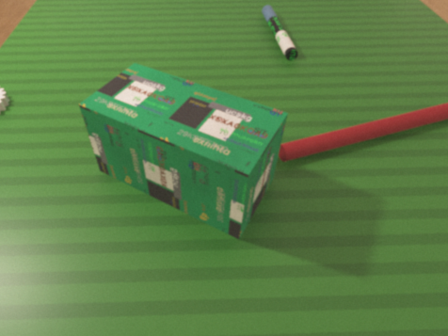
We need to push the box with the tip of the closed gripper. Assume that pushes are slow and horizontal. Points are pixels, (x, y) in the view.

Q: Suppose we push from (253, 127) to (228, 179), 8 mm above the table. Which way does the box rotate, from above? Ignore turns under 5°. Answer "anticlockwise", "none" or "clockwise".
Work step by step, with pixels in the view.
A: In the view, it goes mostly down.
The center of mass is at (183, 145). Projected to the push's height, it's at (184, 169).
The push's line passes right of the center of mass.
Pushing down, right of the center of mass, turns it clockwise.
Answer: clockwise
